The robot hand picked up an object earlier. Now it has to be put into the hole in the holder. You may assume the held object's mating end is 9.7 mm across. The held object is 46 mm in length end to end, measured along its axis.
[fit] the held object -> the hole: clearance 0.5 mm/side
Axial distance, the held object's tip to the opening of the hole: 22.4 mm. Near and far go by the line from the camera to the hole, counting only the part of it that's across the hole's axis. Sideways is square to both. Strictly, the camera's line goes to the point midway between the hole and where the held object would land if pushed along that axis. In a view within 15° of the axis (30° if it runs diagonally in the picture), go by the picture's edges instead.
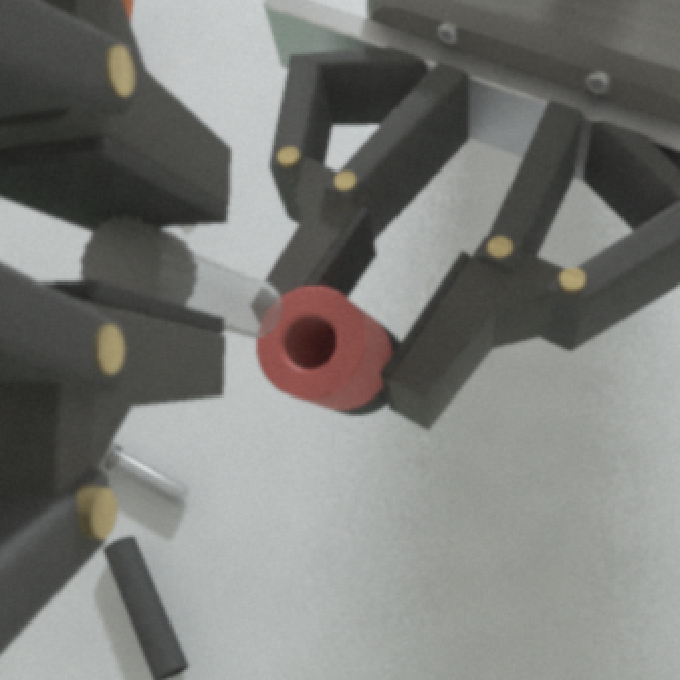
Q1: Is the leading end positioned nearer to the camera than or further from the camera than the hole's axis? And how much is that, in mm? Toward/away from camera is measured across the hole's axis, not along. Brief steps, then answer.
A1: Leading end at (257, 310), hole at (309, 342)
Gap along the axis ≈ 22.4 mm
Pushed straight in, it lands at (299, 332)
Its miss has a component of 13.1 px further from the camera
Scale that way ≈ 4.89 px/mm
Offset = 13.1 / 4.89 = 2.7 mm
Final answer: further, 2.7 mm

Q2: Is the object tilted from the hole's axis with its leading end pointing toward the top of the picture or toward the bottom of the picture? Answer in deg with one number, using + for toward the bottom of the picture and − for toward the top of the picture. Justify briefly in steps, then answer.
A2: Leading end at (257, 310)
30 mm back along its center line: (178, 283)
If it were straight, that would be at (181, 269)
The difference has a component of 13.4 px toward the bottom of the picture
At about 7.09 px/mm, that's 13.4 / 7.09 = 1.9 mm
Its back end leans asin(1.9 / 30) = 4° that way, so its leading end points toward the top of the picture
Final answer: -4
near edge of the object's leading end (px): (278, 321)
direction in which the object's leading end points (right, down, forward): [0.45, 0.07, 0.89]
